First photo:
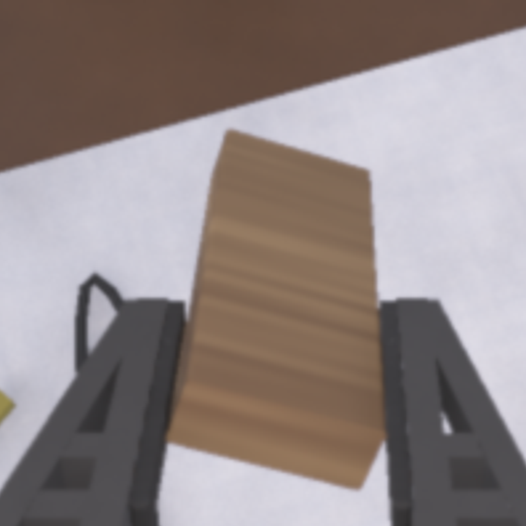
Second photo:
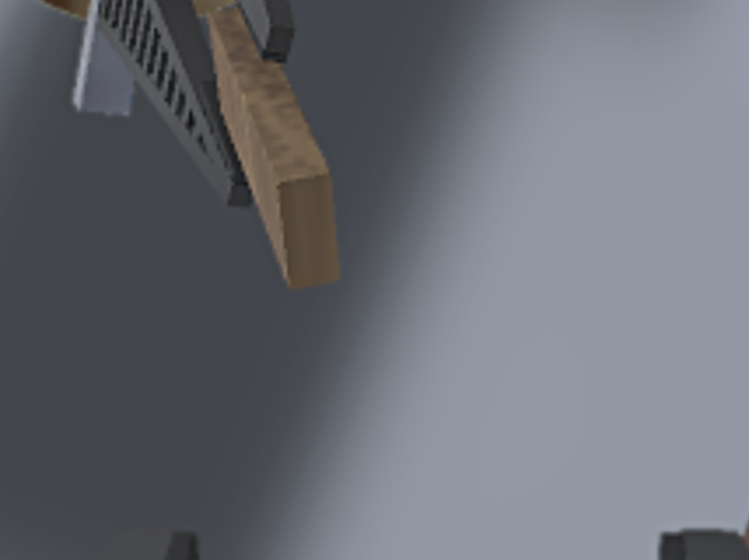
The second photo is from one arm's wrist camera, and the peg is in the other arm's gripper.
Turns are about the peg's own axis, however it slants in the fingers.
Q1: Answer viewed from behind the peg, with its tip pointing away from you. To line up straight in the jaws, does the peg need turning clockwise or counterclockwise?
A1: counterclockwise

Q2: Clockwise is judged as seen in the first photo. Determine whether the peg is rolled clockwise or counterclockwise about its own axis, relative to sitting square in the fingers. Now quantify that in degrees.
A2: 19 degrees clockwise

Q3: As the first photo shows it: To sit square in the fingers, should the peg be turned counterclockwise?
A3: yes

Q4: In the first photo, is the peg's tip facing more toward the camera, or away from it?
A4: away
